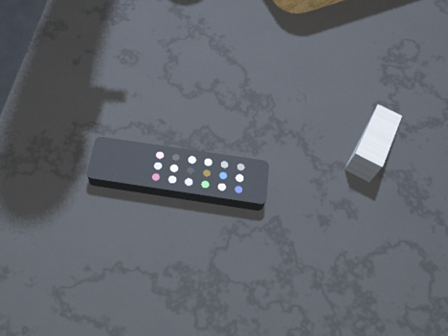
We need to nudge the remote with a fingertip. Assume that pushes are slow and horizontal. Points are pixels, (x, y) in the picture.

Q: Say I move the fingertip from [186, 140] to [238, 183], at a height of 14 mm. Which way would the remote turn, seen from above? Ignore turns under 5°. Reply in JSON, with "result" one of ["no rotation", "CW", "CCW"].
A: {"result": "CW"}

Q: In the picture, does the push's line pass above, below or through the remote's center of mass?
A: Above it

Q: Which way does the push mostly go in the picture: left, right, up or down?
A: right
